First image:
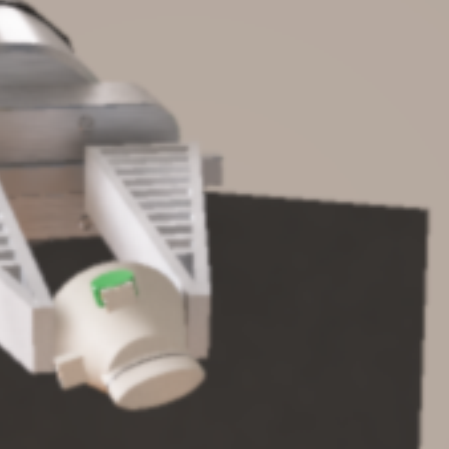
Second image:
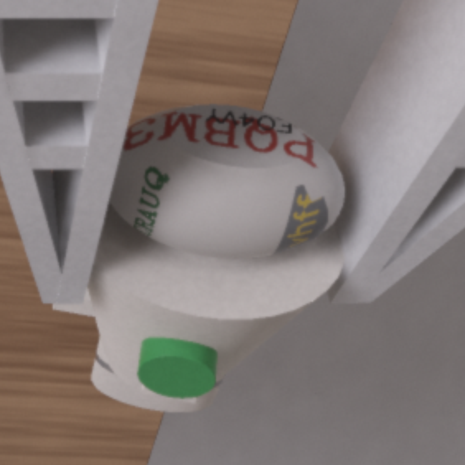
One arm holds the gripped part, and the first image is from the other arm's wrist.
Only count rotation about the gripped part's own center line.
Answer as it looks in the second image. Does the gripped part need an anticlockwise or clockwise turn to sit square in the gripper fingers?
Anticlockwise
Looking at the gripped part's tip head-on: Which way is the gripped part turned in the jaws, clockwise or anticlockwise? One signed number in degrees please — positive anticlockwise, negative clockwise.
+13.6
